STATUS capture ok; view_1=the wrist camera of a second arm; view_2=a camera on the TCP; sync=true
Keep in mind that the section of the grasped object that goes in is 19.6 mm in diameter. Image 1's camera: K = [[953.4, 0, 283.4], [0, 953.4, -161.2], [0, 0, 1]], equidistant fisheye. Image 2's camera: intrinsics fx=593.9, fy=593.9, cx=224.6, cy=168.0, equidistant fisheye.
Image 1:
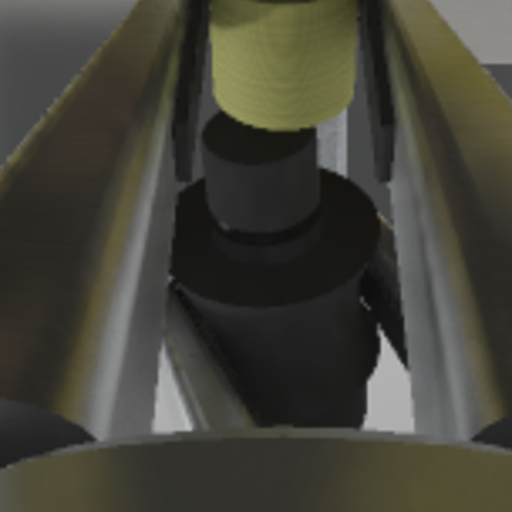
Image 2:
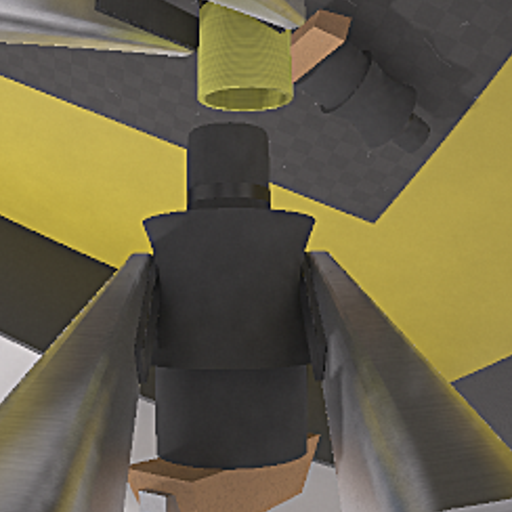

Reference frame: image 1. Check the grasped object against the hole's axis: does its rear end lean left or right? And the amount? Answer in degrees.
3 deg right
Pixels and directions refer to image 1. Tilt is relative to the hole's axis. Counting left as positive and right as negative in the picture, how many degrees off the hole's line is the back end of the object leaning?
-3°
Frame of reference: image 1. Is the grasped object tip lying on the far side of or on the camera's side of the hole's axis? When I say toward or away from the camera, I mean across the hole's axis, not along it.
camera's side
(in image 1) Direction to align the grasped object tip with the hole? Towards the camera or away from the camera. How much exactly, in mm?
1.4 mm away
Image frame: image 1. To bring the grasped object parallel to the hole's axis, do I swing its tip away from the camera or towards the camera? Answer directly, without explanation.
towards
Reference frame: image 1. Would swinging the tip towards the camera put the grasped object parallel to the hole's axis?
yes
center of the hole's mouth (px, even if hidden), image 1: (283, 85)
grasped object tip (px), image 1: (257, 130)
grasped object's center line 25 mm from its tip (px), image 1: (268, 241)
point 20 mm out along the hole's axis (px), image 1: (283, 175)
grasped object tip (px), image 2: (227, 134)
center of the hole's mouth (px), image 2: (245, 99)
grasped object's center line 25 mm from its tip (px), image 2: (229, 237)
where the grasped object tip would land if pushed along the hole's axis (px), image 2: (227, 100)
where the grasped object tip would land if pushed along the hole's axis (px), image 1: (257, 90)
